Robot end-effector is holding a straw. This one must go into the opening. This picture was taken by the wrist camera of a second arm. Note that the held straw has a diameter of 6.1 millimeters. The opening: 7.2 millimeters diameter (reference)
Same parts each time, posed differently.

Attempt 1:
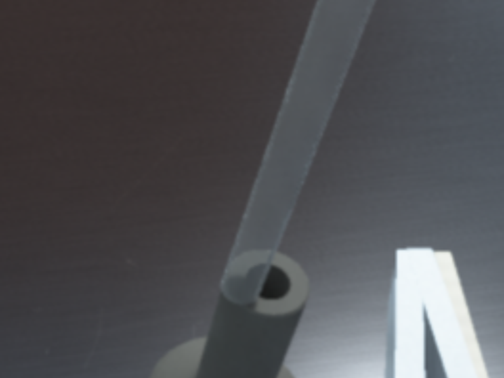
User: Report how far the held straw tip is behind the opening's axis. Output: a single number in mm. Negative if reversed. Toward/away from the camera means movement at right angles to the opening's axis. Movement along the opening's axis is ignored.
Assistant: -3.2
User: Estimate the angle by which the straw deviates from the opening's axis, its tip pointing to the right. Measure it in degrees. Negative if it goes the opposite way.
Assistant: -2
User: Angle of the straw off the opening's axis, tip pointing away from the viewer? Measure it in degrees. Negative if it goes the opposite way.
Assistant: +2
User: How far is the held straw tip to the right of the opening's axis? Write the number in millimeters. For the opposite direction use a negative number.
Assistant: -3.8
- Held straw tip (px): (240, 288)
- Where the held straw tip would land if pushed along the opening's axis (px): (239, 289)
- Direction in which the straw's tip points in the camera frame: [-0.16, 0.59, 0.79]

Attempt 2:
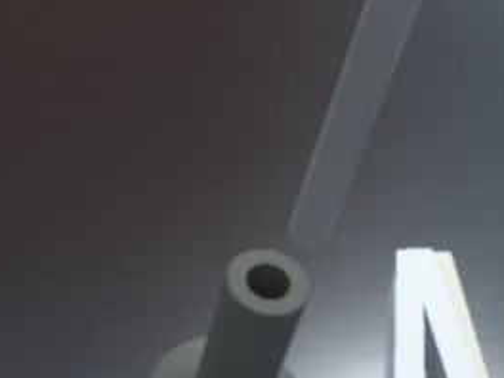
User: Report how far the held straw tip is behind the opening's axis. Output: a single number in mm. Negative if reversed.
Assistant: +2.1
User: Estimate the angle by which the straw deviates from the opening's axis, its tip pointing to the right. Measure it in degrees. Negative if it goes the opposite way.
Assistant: 0
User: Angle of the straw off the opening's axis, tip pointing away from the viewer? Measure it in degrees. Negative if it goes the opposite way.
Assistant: 0
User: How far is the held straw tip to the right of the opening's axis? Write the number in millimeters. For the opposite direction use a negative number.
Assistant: +3.3
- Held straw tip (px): (308, 232)
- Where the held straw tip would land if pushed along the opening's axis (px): (291, 279)
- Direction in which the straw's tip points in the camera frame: [-0.14, 0.62, 0.77]

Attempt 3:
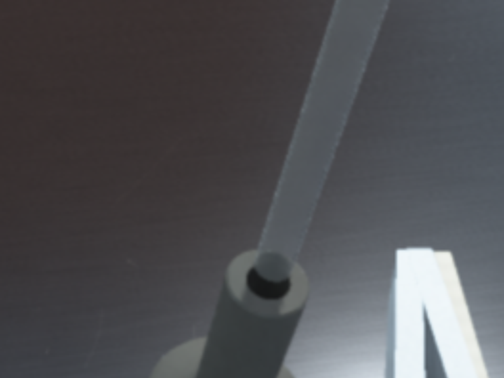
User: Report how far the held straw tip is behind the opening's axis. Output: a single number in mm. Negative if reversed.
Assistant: +3.2
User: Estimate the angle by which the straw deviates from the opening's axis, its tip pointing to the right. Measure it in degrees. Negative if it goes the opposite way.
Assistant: 0
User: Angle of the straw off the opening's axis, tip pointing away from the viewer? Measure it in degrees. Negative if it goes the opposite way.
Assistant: 0
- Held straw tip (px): (273, 265)
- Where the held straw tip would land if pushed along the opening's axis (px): (272, 266)
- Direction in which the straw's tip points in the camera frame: [-0.13, 0.62, 0.77]

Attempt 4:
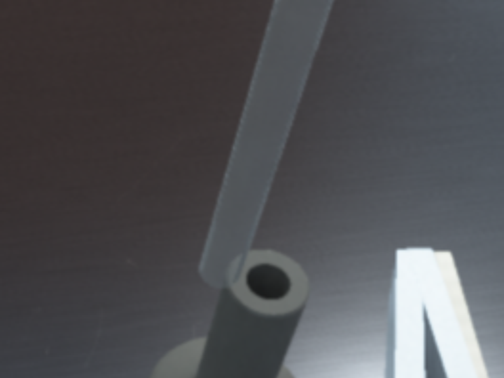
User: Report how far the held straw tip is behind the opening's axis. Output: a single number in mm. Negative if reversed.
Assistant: -6.8
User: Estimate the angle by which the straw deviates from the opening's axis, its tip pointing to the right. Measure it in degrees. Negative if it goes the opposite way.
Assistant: -1
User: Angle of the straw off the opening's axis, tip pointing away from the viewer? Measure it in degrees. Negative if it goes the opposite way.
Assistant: +3
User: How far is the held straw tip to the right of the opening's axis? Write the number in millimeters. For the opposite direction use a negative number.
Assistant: -7.5
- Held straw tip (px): (219, 271)
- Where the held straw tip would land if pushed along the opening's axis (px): (211, 300)
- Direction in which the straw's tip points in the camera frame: [-0.13, 0.57, 0.81]

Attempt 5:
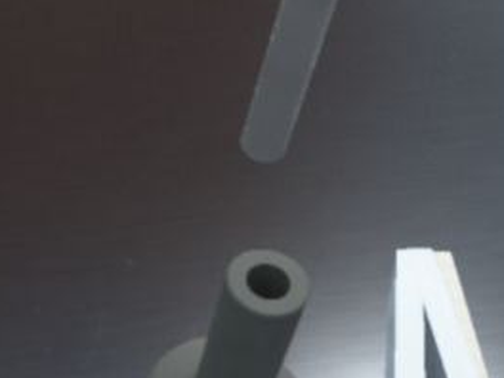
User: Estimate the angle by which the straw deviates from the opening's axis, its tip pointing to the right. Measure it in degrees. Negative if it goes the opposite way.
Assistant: -1
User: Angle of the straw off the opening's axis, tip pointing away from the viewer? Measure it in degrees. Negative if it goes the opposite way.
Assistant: 0
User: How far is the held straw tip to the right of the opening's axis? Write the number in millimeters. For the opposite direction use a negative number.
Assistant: -6.7
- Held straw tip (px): (263, 145)
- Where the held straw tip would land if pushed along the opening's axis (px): (224, 277)
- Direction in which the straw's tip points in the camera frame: [-0.15, 0.61, 0.78]

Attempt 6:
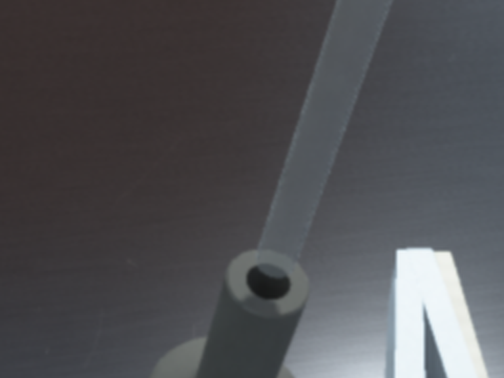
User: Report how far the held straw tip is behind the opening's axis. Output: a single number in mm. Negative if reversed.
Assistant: 0.0
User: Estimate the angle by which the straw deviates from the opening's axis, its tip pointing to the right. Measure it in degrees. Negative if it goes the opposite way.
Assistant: 0
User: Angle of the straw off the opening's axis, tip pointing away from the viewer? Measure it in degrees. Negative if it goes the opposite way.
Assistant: 0
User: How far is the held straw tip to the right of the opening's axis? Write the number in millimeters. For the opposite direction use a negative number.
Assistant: 0.0
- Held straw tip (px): (275, 261)
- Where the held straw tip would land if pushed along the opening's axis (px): (268, 281)
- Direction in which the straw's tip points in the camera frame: [-0.14, 0.62, 0.77]

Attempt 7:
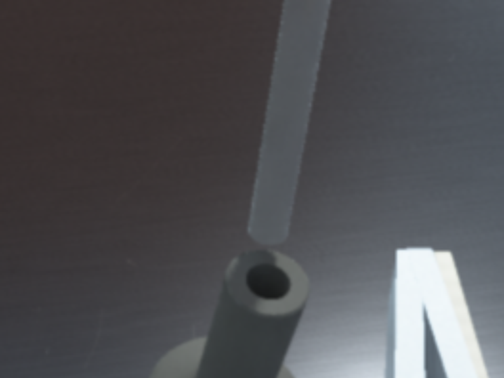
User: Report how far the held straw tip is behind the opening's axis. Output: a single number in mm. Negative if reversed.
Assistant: +6.9
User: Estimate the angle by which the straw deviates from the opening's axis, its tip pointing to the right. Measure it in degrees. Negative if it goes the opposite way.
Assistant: +6
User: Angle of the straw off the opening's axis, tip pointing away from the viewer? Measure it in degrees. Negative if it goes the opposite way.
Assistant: -9
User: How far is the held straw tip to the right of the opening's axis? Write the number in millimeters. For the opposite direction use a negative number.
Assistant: -2.5
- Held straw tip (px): (267, 232)
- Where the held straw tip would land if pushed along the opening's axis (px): (263, 245)
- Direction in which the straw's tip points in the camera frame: [-0.08, 0.76, 0.65]

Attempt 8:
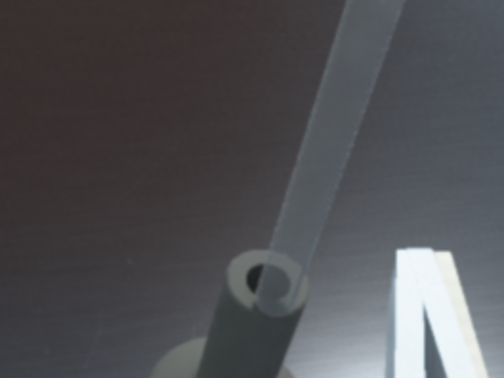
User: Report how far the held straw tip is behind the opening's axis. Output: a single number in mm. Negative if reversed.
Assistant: -4.3
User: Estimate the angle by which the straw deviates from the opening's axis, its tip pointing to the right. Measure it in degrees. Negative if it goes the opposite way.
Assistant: +1
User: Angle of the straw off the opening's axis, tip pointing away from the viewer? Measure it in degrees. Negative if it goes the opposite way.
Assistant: +1
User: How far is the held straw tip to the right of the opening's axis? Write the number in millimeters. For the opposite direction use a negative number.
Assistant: +1.8
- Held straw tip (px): (274, 300)
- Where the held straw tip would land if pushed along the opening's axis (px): (272, 305)
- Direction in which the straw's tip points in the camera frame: [-0.12, 0.61, 0.79]
